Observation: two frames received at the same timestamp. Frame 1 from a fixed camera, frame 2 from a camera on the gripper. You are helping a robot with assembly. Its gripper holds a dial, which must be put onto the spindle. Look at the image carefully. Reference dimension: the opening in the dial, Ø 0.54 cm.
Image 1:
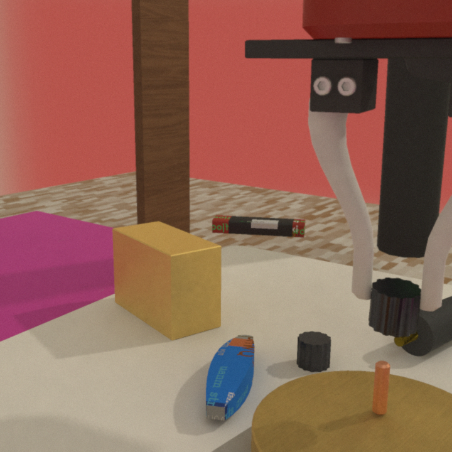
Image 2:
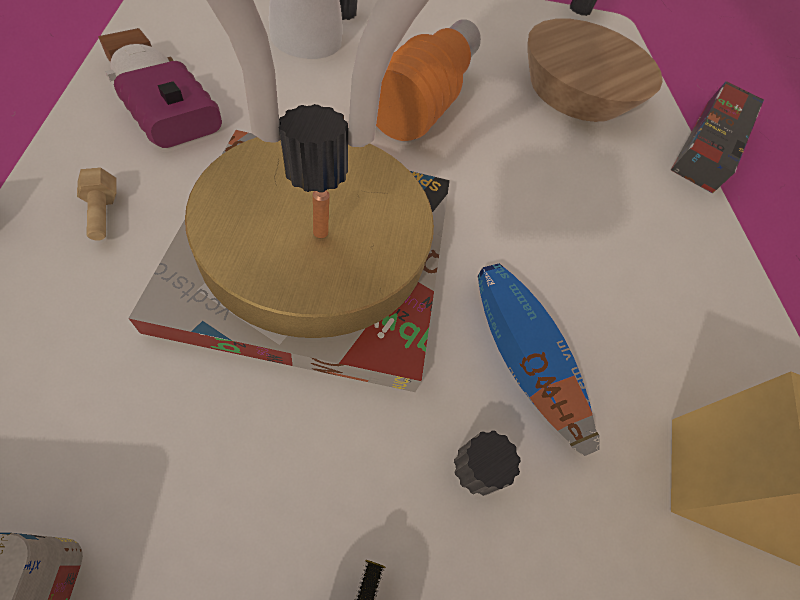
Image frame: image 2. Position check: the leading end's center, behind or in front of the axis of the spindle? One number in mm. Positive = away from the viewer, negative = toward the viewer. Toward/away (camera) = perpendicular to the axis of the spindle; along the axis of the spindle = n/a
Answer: -5
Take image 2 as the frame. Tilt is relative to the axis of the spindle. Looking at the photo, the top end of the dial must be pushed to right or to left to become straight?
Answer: right
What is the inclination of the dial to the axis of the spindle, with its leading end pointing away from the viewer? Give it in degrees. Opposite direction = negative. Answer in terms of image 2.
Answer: -5
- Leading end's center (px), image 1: (392, 325)
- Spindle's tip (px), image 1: (383, 362)
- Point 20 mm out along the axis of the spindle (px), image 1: (387, 310)
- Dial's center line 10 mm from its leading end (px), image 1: (395, 299)
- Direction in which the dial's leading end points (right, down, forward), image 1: [-0.01, 0.94, 0.34]
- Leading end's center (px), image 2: (316, 171)
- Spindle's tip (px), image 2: (321, 192)
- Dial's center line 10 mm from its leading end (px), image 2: (314, 139)
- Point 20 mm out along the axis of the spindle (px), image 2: (321, 139)
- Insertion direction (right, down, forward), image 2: [-0.15, 0.51, 0.84]
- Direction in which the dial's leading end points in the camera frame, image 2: [-0.09, 0.59, 0.81]
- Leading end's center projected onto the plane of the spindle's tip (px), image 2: (316, 204)
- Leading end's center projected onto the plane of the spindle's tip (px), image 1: (389, 358)
